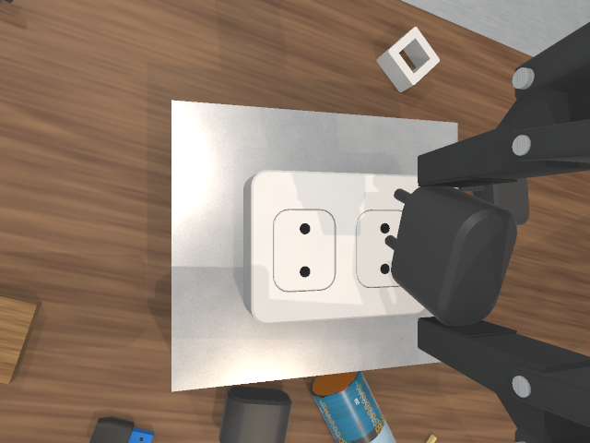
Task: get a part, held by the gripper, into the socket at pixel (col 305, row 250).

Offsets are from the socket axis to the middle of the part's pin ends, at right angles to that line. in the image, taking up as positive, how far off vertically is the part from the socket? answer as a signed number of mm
+16.4 mm
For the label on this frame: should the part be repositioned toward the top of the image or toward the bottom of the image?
Bottom
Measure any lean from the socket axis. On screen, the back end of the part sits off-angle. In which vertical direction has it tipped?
Down
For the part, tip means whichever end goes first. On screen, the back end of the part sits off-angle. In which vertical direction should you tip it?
Up
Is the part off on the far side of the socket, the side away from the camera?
Yes
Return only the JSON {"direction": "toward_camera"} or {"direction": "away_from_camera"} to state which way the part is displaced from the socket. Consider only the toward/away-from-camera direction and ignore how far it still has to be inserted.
{"direction": "away_from_camera"}
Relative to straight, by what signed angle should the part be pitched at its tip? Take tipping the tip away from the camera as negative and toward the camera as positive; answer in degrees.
-6°
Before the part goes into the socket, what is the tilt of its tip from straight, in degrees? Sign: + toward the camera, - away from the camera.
+6°
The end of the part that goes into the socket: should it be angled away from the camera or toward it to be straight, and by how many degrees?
Away from the camera, 6°
